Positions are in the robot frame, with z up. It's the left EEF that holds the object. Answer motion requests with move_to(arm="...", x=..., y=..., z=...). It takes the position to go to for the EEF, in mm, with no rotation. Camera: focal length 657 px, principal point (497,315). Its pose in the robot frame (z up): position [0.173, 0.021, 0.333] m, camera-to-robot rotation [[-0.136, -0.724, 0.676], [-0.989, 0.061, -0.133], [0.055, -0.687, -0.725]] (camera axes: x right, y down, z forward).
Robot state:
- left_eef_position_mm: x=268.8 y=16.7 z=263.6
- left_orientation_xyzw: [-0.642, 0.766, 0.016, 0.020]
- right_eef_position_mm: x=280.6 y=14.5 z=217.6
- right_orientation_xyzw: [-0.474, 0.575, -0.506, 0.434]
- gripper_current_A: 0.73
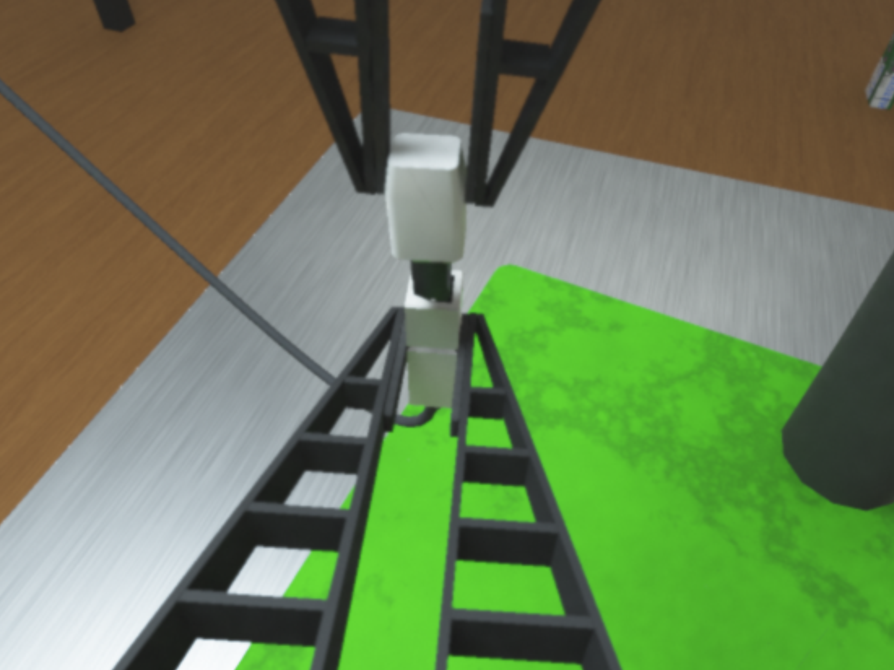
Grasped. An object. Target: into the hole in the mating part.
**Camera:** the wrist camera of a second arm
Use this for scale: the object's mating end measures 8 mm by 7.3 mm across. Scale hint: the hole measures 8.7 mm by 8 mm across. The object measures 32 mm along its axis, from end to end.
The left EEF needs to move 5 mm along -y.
move_to(arm="left", x=268.8, y=11.7, z=263.6)
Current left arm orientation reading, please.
[-0.642, 0.766, 0.016, 0.020]
